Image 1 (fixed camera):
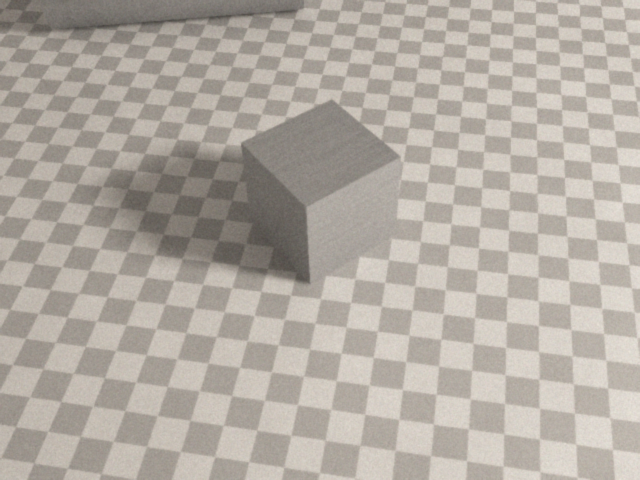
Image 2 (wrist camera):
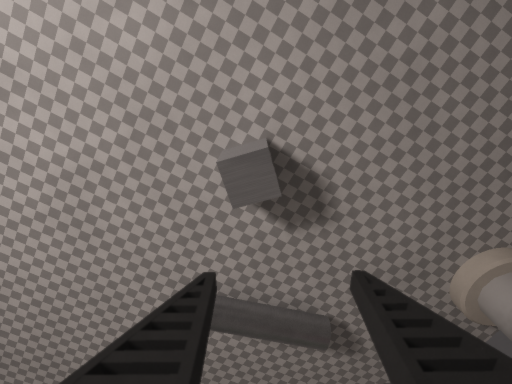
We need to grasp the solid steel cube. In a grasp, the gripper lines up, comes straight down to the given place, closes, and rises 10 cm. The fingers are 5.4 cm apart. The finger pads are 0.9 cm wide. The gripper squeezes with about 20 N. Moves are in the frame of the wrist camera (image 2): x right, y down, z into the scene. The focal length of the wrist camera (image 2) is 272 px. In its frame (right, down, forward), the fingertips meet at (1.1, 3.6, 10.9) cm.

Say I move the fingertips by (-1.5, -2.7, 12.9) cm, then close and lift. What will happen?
It slips out as the fingers close.

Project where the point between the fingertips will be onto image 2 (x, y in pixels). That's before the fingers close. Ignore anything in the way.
(251, 201)

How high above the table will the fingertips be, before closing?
2.6 cm
